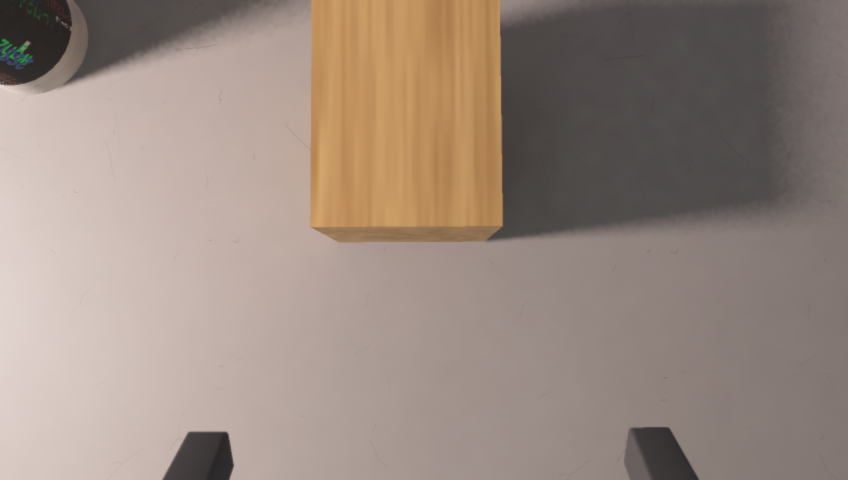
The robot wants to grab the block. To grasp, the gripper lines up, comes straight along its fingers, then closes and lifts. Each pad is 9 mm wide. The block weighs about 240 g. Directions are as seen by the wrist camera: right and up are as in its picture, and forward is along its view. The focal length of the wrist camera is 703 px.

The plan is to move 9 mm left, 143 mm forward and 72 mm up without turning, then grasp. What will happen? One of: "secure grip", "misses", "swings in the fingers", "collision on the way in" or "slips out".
secure grip
